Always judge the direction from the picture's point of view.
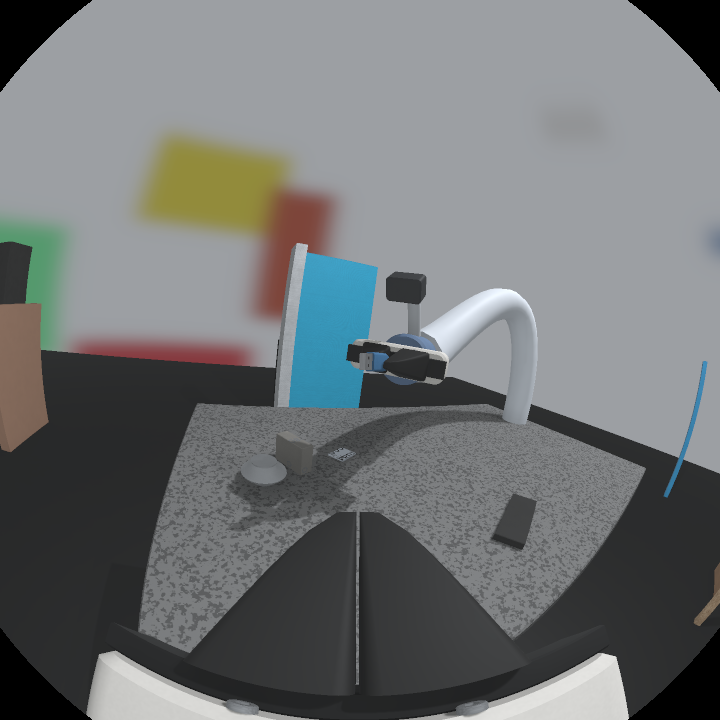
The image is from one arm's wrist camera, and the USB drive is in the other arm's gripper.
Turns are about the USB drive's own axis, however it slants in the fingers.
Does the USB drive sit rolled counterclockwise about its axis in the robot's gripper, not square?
Yes

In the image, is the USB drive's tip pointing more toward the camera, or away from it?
Toward
